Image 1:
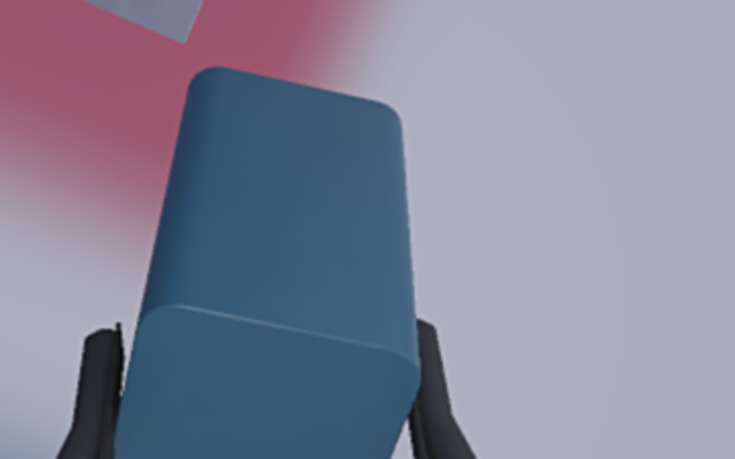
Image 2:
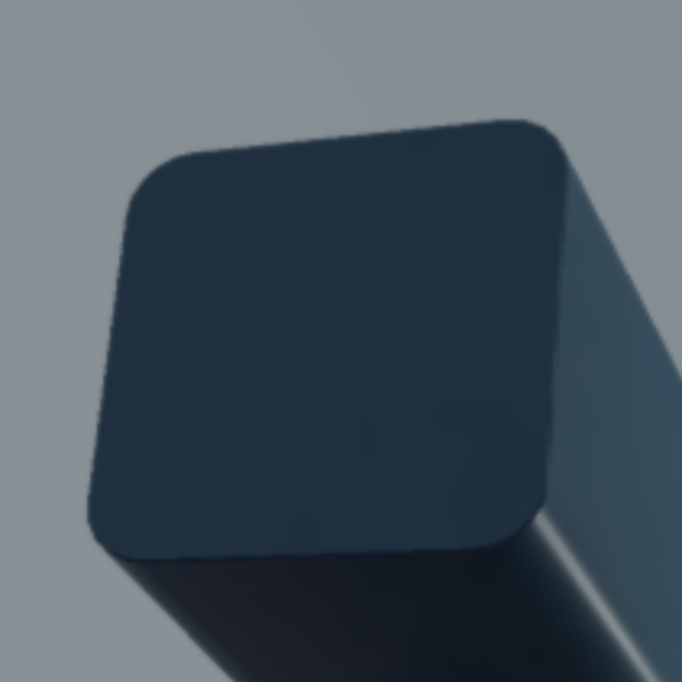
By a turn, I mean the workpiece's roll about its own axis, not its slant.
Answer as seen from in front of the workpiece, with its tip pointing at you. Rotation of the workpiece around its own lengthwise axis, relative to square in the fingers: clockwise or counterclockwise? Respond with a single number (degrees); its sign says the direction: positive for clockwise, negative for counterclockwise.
-14

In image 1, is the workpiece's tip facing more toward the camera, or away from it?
Away

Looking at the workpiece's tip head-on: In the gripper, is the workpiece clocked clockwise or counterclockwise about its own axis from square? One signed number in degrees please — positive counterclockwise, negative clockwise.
14

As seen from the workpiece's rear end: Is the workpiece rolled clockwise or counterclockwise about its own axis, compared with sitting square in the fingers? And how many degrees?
Clockwise, 14 degrees
